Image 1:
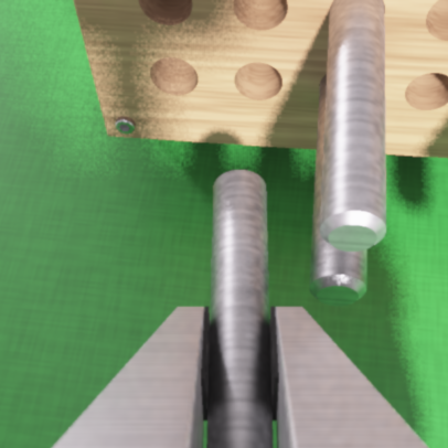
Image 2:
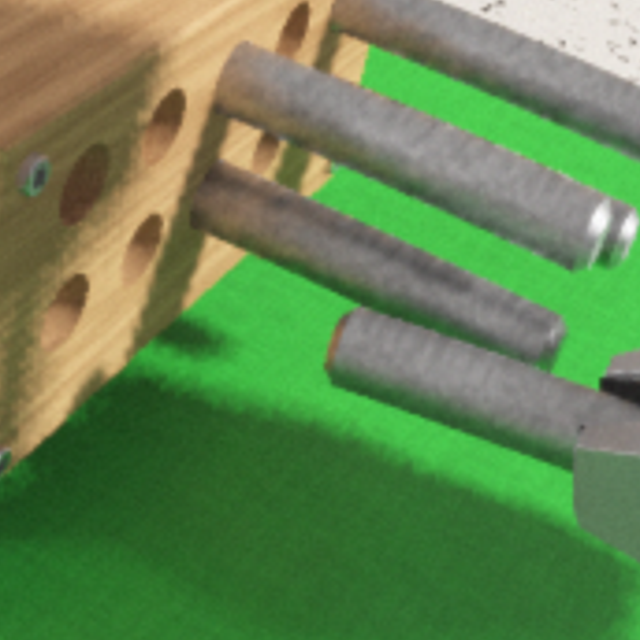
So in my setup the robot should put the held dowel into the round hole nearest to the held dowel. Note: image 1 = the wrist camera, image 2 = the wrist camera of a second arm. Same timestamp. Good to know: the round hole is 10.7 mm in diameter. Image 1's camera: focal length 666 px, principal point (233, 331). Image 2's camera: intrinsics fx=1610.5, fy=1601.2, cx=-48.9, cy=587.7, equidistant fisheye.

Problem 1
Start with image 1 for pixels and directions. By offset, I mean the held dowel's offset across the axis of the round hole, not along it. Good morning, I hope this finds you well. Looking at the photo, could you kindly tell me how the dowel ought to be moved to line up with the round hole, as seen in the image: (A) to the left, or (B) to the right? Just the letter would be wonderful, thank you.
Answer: B
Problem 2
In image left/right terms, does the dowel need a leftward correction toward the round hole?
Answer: No
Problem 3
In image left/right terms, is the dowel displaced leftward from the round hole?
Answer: Yes
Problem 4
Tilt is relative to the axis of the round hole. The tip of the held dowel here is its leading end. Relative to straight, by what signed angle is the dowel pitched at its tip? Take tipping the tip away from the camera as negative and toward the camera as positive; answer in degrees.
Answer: -5°
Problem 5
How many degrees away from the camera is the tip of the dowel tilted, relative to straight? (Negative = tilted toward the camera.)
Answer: 5°
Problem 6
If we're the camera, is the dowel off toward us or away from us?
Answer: toward us
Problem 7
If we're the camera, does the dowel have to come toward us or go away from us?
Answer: away from us
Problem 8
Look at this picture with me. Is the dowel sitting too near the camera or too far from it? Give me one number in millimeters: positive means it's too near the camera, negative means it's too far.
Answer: +0.7 mm
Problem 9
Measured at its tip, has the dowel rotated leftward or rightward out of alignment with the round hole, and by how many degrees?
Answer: Leftward, 5°
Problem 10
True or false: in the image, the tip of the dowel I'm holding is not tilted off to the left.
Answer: False
